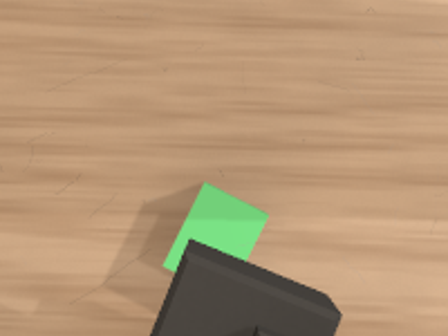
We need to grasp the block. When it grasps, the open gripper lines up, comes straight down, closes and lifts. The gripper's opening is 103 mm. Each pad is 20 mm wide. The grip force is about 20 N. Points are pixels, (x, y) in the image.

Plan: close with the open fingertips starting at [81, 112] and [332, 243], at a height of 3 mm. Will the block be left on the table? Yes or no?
No
